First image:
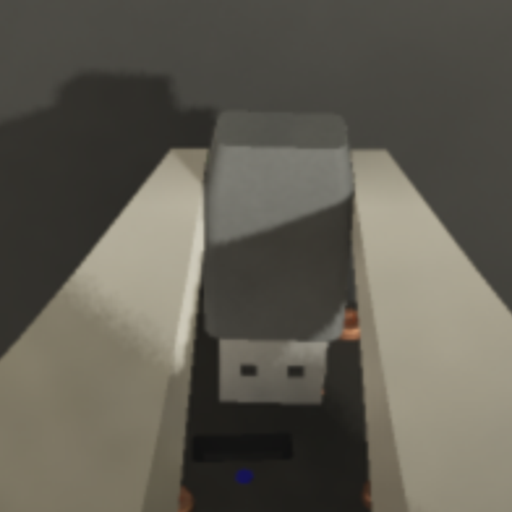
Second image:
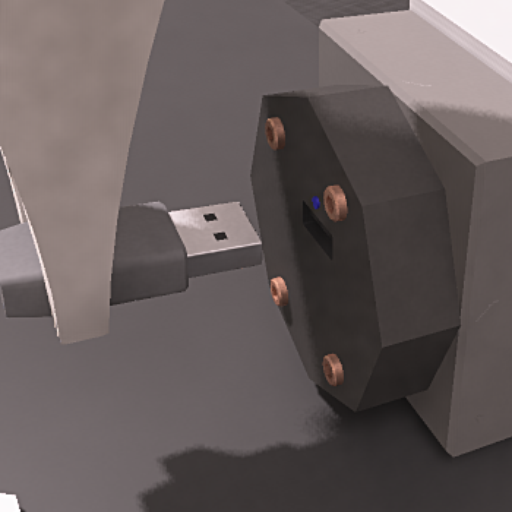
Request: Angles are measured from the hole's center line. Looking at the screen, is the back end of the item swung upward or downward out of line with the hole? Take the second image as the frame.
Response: upward
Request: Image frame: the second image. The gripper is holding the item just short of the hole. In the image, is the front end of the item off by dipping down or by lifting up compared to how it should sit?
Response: down
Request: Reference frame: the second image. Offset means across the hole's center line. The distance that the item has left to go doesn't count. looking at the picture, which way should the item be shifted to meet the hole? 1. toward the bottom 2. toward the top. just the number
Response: 1
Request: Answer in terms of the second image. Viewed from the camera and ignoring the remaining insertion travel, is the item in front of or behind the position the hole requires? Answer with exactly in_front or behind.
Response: behind
